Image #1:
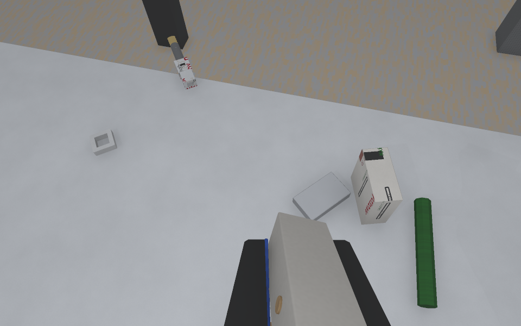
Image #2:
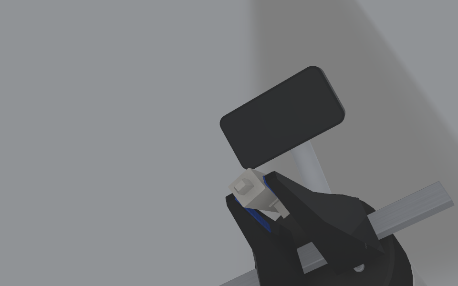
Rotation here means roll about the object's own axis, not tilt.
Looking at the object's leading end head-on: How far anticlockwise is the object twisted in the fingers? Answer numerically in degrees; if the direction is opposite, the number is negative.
14
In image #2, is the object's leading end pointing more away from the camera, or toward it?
toward
